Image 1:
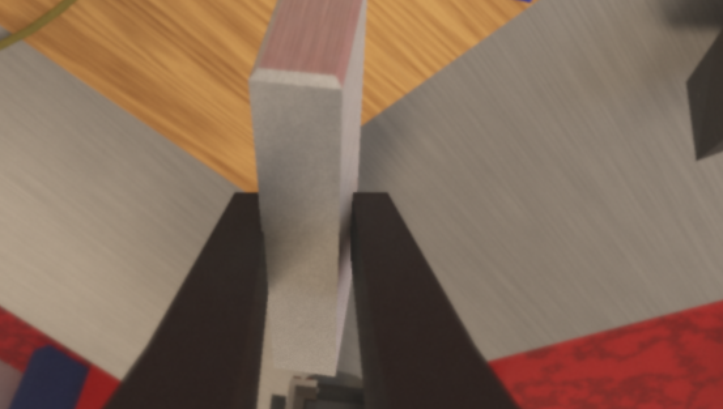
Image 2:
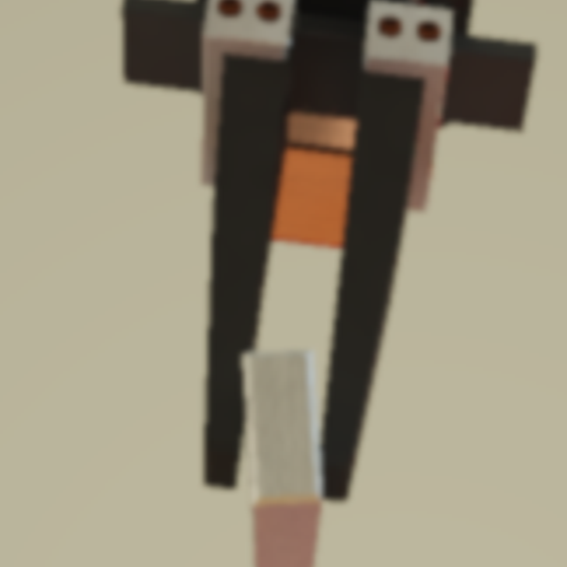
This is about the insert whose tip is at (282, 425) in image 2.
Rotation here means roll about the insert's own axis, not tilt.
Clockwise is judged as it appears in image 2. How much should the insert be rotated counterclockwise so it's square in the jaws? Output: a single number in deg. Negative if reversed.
-10

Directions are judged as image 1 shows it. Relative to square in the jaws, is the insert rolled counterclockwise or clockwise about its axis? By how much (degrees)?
clockwise, 10°

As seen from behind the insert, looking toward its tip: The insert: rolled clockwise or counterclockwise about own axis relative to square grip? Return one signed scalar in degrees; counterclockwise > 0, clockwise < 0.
-10

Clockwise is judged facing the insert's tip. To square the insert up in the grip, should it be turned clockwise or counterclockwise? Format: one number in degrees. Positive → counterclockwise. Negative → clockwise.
-10
